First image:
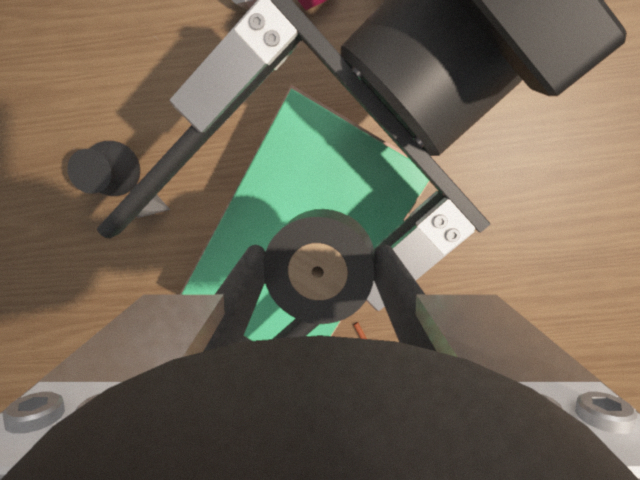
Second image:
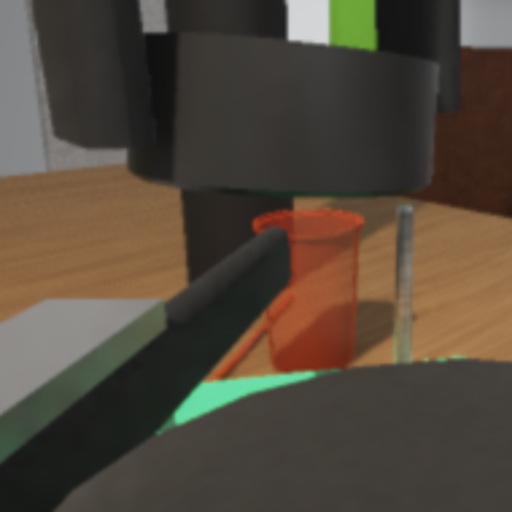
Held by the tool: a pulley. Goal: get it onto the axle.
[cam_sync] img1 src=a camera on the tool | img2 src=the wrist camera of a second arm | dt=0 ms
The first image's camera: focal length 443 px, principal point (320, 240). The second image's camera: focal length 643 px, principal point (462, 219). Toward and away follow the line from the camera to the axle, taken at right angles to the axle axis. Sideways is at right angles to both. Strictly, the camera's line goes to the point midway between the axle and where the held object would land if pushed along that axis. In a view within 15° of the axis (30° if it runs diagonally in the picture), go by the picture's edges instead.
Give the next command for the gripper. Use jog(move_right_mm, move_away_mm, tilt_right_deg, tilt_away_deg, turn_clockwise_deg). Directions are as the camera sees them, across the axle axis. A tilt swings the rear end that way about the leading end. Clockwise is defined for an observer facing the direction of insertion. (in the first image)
jog(-22.9, 17.7, 4, -3, 0)
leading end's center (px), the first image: (323, 258)
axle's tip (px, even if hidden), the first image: (256, 270)
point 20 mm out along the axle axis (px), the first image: (246, 285)
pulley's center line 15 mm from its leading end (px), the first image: (318, 270)
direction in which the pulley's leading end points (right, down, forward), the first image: [0.13, -0.24, 0.96]
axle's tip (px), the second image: (404, 206)
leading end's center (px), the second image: (288, 178)
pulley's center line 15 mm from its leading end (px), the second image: (291, 67)
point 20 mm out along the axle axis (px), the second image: (405, 92)
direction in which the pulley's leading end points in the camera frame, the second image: [-0.07, 0.98, 0.16]
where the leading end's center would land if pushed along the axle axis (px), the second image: (290, 242)
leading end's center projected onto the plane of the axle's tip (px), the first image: (324, 252)
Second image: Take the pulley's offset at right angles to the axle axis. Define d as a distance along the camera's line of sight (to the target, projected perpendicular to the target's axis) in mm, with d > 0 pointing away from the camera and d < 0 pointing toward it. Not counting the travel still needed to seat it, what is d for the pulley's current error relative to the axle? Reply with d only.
-23
